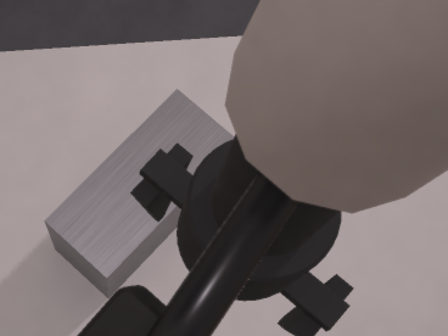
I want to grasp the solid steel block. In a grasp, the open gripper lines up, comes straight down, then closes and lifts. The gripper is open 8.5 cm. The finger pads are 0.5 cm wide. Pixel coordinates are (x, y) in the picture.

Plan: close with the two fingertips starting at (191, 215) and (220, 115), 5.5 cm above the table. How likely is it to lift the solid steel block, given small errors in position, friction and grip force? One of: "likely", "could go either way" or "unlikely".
unlikely
